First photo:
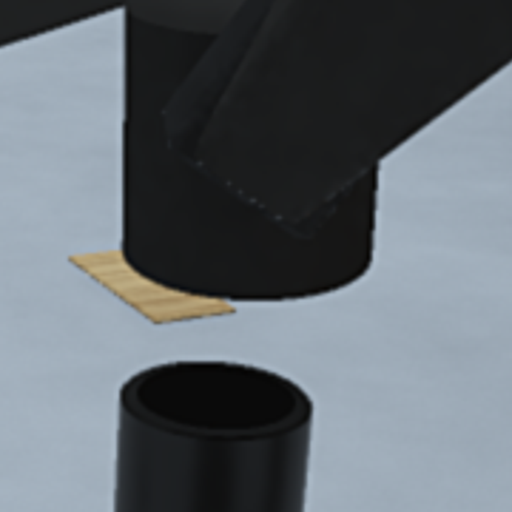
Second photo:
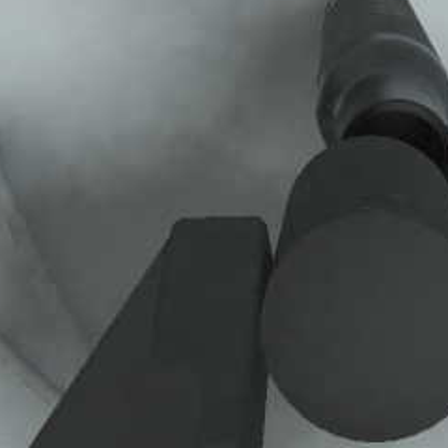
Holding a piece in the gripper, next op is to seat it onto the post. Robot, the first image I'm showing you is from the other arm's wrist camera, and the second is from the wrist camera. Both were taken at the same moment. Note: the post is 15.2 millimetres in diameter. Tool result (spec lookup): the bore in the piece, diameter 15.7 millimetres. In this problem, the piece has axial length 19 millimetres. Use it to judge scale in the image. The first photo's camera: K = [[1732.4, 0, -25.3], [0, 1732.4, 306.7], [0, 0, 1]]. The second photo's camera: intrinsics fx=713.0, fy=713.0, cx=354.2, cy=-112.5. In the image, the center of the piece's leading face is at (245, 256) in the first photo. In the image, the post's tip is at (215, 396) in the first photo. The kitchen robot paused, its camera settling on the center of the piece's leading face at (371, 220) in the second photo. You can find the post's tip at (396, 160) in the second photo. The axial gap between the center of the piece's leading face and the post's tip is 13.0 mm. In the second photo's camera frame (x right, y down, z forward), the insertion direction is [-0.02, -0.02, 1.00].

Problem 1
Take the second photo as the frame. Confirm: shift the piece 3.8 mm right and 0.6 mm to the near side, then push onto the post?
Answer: No. Tilt the piece's rear end 2 degrees to the far side, pivoting on its leading end. Then make that move, and guide it straight on.
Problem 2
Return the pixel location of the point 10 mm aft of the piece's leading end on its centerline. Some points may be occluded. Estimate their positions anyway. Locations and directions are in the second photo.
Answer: (372, 270)
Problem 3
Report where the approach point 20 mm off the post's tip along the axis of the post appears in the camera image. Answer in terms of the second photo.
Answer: (412, 243)
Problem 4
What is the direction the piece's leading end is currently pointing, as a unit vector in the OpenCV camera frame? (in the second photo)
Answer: [0.01, 0.01, 1.00]
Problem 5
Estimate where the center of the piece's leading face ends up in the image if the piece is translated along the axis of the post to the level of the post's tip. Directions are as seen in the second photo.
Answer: (366, 169)
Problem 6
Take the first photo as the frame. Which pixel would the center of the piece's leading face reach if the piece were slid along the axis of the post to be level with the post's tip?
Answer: (233, 416)
